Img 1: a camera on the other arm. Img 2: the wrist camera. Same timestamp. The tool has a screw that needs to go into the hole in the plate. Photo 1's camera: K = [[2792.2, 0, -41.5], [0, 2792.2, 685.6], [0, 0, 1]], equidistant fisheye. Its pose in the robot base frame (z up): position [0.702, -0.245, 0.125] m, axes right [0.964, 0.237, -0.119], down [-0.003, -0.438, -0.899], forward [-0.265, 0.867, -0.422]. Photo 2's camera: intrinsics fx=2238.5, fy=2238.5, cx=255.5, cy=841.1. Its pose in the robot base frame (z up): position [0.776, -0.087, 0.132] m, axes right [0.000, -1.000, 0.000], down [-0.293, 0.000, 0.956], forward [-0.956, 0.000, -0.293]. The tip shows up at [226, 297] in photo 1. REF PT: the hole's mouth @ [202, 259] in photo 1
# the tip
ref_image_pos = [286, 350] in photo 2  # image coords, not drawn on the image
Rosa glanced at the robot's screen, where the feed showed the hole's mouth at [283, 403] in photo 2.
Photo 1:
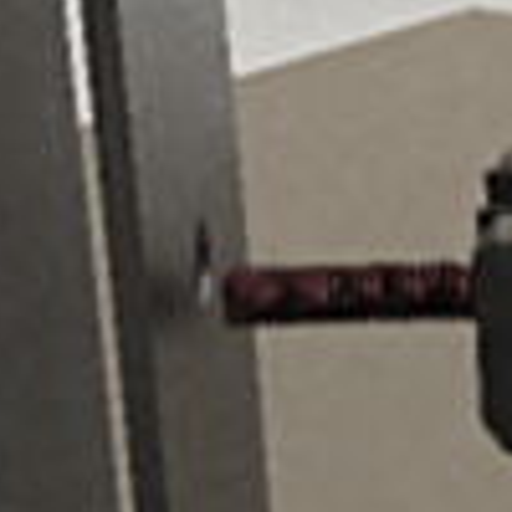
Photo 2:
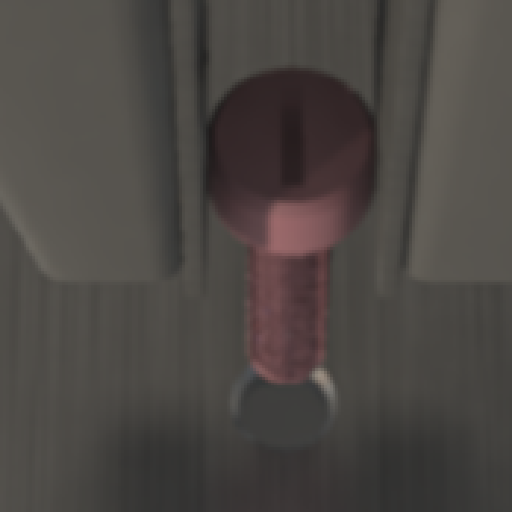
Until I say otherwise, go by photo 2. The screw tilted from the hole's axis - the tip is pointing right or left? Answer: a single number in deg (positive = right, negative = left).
0.0
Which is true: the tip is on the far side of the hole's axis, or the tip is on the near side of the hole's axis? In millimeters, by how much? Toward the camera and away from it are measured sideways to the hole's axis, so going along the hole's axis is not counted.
far side, 2 mm
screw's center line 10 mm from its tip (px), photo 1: [392, 292]
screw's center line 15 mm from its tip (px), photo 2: [291, 183]
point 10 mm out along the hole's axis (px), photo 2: [285, 302]
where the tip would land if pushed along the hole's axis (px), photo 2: [286, 362]
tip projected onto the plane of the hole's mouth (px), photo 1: [206, 298]
